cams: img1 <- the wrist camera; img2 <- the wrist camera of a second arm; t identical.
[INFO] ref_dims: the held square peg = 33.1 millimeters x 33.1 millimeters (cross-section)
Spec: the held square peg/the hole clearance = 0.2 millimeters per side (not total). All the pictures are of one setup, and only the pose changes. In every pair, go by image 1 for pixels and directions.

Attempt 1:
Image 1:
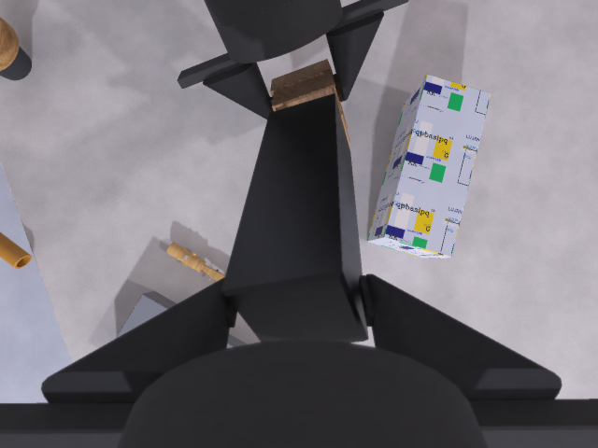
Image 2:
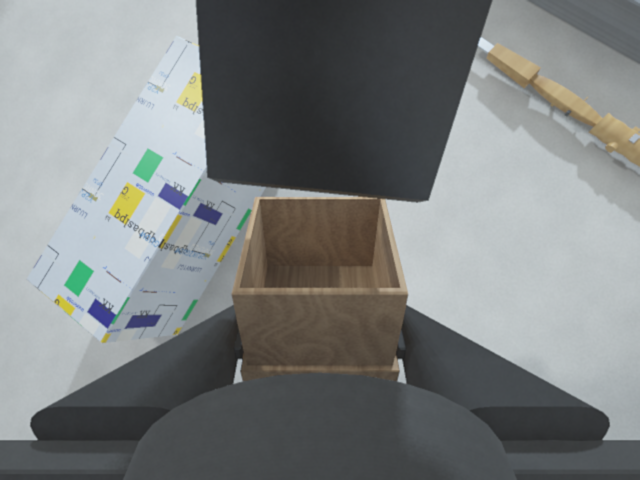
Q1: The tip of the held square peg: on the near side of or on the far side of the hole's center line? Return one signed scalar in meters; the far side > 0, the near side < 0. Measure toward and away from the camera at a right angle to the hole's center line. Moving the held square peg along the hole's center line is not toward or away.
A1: -0.007
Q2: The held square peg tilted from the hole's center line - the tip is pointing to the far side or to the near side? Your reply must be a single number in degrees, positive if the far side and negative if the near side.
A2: -5
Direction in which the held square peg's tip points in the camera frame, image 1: [0.06, -0.67, 0.74]

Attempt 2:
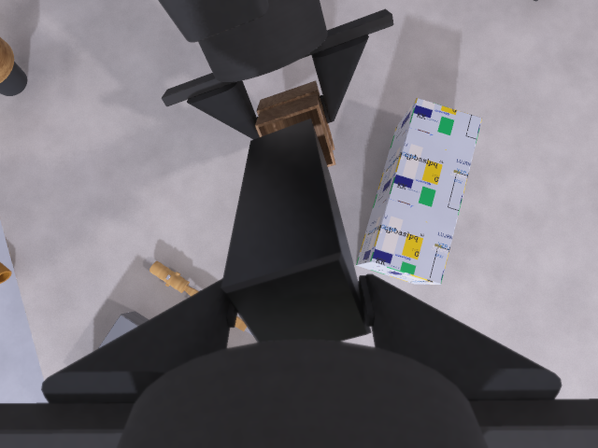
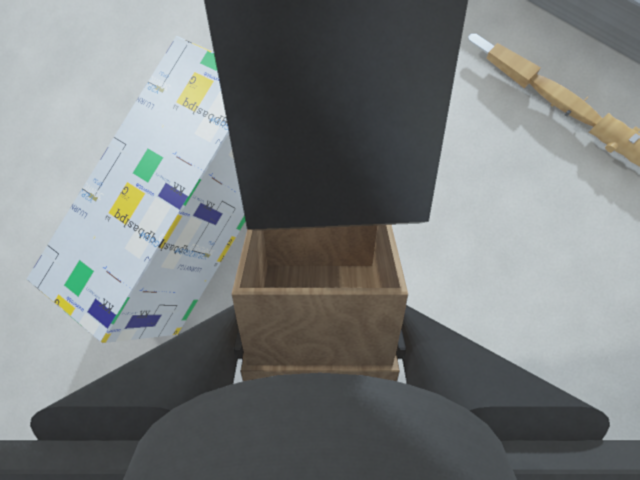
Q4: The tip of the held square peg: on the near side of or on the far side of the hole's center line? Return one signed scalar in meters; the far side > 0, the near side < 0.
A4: 0.001
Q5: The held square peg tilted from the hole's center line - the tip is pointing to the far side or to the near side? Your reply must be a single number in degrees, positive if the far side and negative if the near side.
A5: -1
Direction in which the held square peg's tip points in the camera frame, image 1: [-0.04, -0.56, 0.83]

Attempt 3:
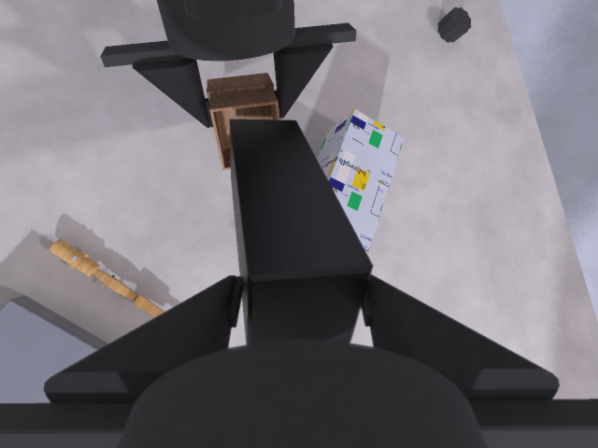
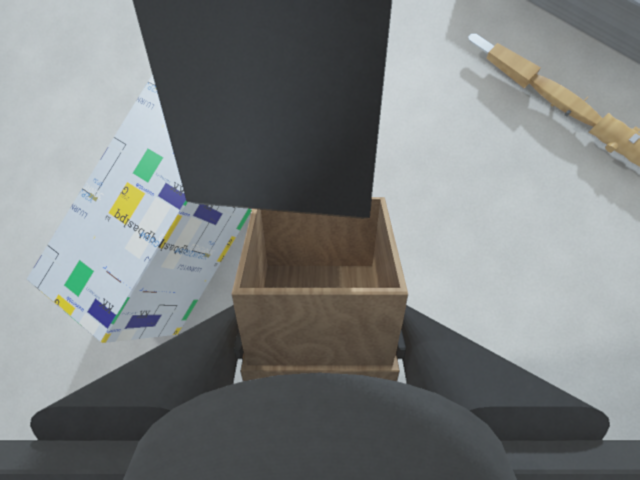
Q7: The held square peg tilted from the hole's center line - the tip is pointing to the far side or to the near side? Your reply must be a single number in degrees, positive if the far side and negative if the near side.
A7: 0
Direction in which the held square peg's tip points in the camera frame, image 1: [-0.20, -0.59, 0.78]

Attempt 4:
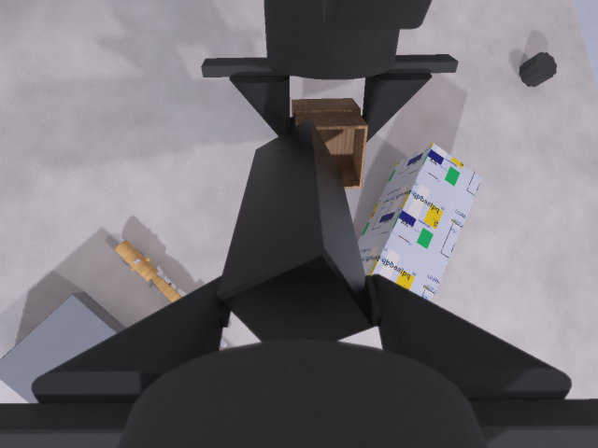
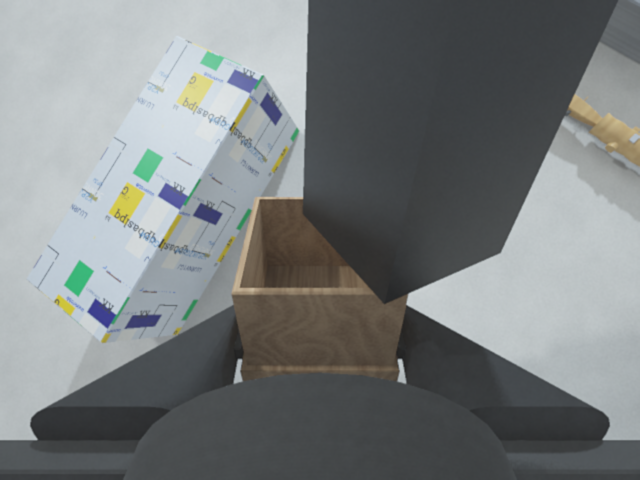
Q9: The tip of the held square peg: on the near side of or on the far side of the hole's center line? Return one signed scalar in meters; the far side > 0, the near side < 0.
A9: -0.005
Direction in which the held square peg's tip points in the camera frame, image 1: [0.00, -0.55, 0.84]

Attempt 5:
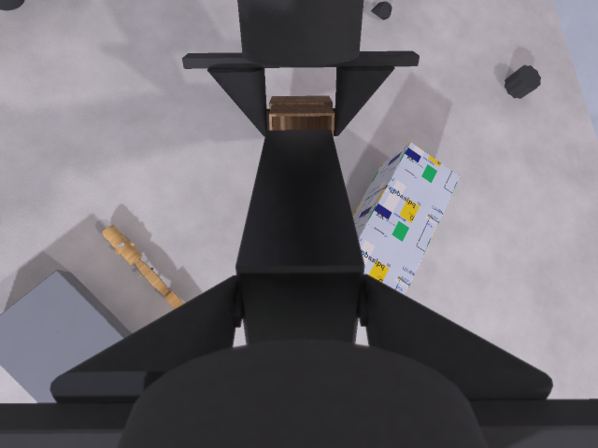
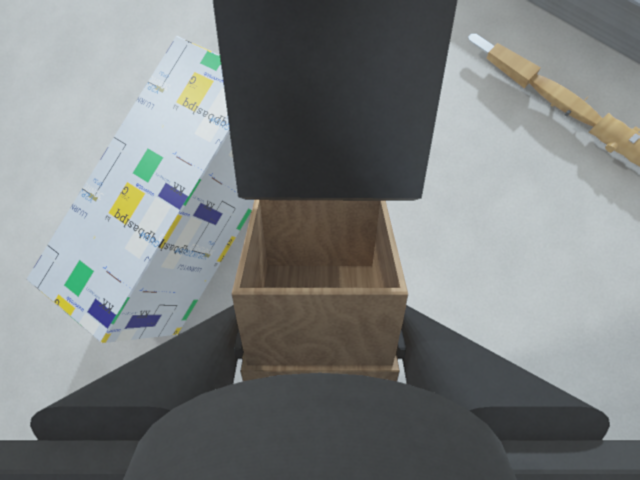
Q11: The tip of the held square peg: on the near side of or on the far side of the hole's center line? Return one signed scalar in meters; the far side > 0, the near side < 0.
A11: 0.002
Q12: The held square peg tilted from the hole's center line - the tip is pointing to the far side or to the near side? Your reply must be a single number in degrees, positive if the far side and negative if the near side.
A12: -5
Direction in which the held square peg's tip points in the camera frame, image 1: [0.00, -0.55, 0.84]
